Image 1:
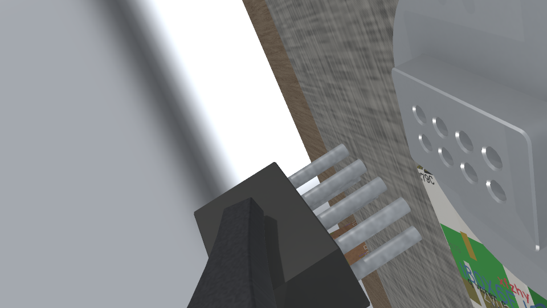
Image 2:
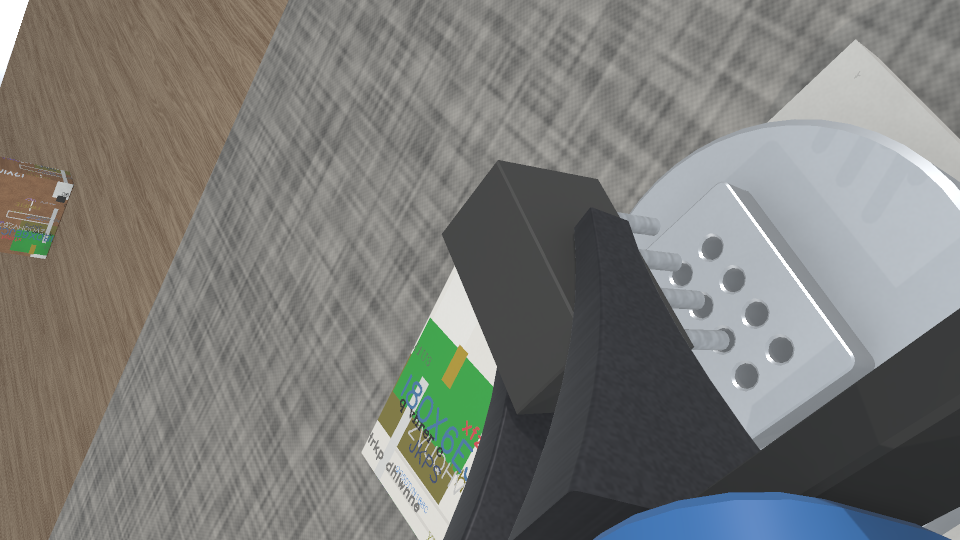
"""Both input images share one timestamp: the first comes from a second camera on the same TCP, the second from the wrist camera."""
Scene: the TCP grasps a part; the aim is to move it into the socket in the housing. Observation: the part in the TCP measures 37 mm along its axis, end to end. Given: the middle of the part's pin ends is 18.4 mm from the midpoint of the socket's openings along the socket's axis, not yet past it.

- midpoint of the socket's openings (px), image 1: (454, 150)
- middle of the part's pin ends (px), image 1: (378, 187)
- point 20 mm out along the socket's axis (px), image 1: (372, 191)
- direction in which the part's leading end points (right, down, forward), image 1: [0.85, -0.53, 0.06]
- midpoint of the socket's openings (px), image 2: (727, 309)
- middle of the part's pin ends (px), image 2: (670, 295)
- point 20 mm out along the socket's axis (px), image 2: (664, 295)
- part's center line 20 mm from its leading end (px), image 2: (587, 289)
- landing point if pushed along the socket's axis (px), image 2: (727, 308)
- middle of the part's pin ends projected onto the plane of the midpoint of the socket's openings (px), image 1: (454, 149)
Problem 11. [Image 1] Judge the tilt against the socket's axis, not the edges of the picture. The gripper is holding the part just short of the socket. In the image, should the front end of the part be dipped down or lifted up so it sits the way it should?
down
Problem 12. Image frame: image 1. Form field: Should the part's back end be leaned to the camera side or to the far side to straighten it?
The back end should be leaned 3° to the camera side.
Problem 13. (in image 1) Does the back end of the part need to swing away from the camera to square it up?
No
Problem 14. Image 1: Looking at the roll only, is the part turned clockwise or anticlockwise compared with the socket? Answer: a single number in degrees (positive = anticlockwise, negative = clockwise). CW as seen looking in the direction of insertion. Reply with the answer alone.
-2
